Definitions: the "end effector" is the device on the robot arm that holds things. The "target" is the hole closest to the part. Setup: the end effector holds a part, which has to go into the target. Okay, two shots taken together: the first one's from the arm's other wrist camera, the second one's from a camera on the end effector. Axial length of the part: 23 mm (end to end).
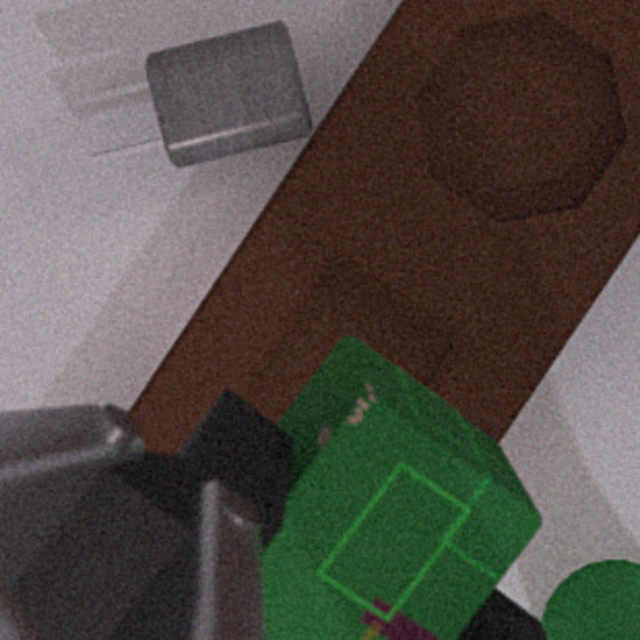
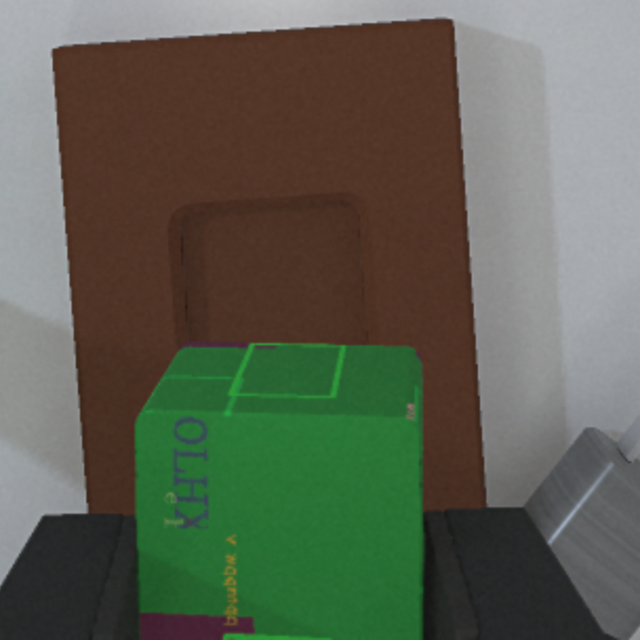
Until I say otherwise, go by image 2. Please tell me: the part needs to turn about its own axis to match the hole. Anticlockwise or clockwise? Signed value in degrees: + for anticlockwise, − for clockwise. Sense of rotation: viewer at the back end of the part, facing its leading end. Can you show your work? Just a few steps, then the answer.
Across its leading end, its midline runs from (180, 523) to (423, 533)
Matched to the hole, that would run from (181, 531) to (423, 526)
So it's rolled about 3° clockwise
So: 3

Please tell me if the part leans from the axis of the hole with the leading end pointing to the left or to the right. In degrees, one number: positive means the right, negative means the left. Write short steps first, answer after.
Leading end at (301, 528)
20 mm back along its center line: (282, 614)
If it were straight, that would be at (304, 611)
The difference has a component of 22.0 px to the left
At about 9.33 px/mm, that's 22.0 / 9.33 = 2.4 mm
Its back end leans asin(2.4 / 20) = 7° that way, so its leading end points to the right
So: 7

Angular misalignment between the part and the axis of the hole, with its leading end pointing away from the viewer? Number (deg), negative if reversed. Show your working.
If it were straight, the part would be seen about 24° from end-on
It's seen about 26° from end-on
Its back end leans 26 - 24 = 2° away from the viewer, so its leading end points toward the viewer
So: -2

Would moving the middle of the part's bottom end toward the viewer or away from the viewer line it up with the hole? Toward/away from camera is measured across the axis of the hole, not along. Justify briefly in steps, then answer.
Image 2: leading end at (301, 528), hole at (277, 344)
Image 1: leading end at (332, 508), hole at (336, 393)
Let g be the gap along the axis, d the offset away from image 2's camera, and s the offset to the right in image 2
s ≈ 2.8 mm
In image 2 it looks 21.9 mm out along the axis: 0.29 g + 0.96 d - 0.02 s = 21.9
In image 1 it looks 16.6 mm out along the axis: 0.32 g - 0.77 d - 0.55 s = 16.6
Solving: g = 64.7 mm, d = 3.3 mm
So: Toward
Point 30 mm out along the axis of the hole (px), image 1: (335, 448)
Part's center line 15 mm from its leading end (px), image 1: (343, 563)
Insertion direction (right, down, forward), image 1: [-0.01, -0.03, 1.00]
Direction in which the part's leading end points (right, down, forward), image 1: [-0.11, -0.09, 0.99]
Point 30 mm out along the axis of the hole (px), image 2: (277, 403)
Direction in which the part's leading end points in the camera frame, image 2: [0.11, -0.05, 0.99]
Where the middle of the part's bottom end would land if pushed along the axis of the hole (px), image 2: (294, 363)
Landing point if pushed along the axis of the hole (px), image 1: (335, 373)
